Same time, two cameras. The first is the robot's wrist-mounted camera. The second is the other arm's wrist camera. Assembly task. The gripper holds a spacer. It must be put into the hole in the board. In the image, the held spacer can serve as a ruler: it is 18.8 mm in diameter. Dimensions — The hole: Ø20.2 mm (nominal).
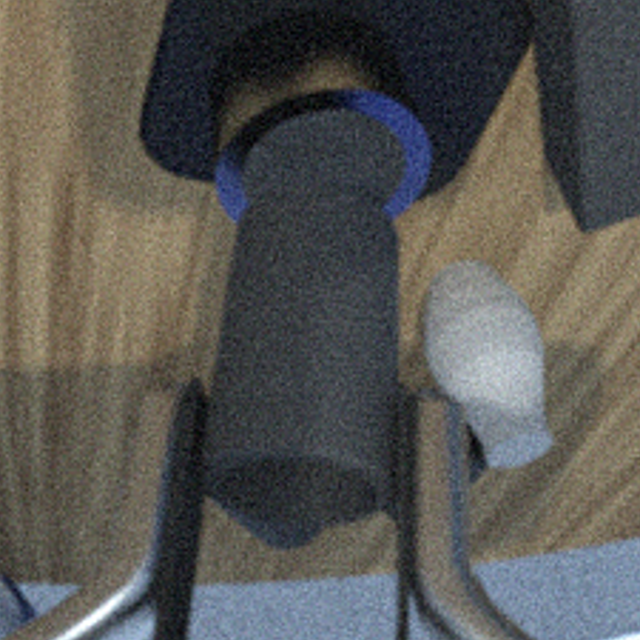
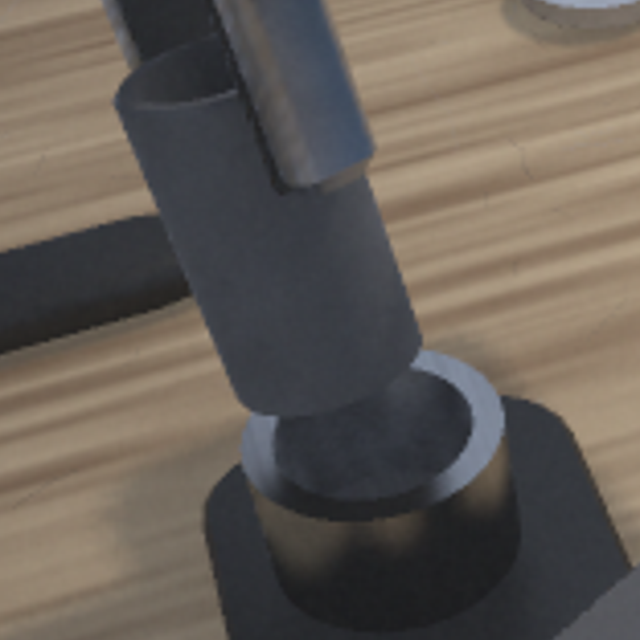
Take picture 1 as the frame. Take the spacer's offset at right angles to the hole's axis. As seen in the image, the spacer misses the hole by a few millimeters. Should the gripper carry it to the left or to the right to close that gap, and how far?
To the right, 2.5 mm

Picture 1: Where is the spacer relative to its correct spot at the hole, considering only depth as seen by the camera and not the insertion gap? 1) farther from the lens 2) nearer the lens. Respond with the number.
1

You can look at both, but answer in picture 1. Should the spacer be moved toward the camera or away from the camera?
toward the camera

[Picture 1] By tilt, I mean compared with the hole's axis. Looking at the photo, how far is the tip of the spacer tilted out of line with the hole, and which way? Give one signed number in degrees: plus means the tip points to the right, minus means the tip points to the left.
13.1°
